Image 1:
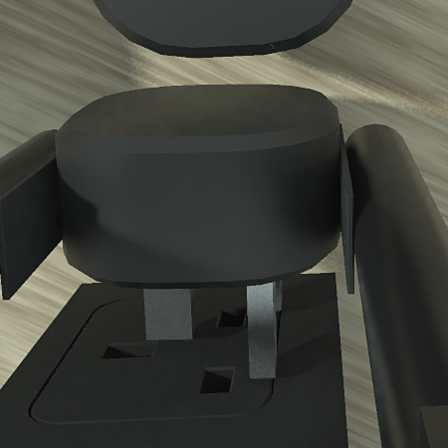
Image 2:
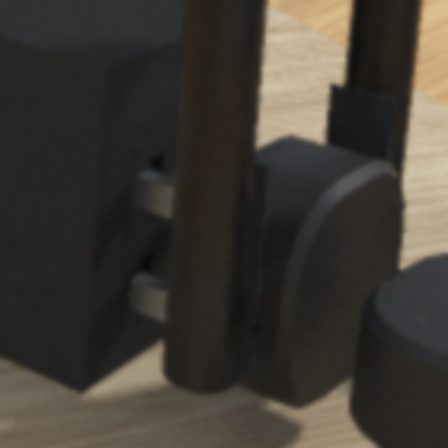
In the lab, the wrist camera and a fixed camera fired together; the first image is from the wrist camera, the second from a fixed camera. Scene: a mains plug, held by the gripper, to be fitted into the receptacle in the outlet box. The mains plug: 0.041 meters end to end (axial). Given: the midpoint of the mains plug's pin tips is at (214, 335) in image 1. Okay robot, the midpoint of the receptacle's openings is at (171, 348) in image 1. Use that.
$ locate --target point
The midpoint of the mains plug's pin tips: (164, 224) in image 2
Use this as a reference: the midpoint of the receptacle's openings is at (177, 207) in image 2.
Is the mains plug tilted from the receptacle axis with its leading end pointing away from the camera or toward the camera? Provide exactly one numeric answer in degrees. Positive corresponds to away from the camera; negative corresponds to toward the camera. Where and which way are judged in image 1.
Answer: +2
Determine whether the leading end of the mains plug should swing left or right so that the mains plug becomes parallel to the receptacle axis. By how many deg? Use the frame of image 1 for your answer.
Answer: Right, 1°
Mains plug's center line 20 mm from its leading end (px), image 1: (209, 227)
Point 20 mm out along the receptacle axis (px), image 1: (163, 238)
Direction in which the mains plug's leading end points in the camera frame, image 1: [0.02, 0.99, 0.15]
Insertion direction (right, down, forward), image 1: [0.04, 0.99, 0.12]
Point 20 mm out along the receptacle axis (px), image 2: (263, 238)
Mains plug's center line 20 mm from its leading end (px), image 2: (250, 253)
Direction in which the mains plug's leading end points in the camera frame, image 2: [-0.77, -0.24, 0.60]
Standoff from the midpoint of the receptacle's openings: 1.8 mm
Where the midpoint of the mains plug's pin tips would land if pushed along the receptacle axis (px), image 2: (156, 221)
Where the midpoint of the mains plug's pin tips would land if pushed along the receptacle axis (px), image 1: (214, 345)
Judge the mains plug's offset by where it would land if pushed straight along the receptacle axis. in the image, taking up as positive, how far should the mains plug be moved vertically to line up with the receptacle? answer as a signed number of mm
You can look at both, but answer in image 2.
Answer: +4.0 mm
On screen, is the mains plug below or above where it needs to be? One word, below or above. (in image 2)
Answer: below
